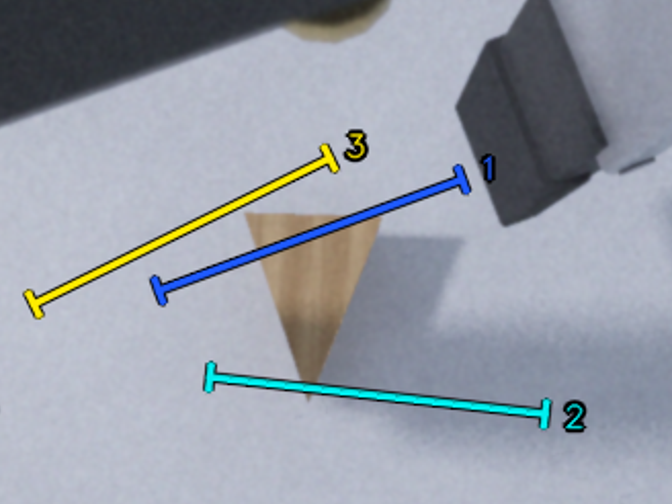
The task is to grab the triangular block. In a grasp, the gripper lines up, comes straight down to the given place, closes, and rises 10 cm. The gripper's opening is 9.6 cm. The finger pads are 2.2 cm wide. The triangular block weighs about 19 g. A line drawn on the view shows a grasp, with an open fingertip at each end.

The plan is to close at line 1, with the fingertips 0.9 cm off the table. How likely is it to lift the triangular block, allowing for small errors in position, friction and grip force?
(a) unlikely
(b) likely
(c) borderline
b
